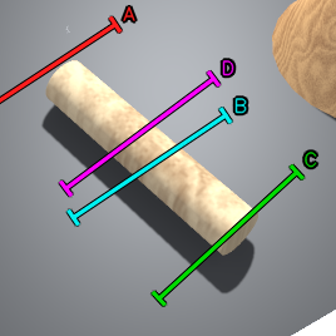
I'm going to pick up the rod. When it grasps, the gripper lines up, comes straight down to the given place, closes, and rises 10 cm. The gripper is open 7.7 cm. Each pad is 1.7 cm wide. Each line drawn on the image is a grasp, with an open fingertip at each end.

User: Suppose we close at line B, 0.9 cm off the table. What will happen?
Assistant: It's held firmly, and lifts cleanly.
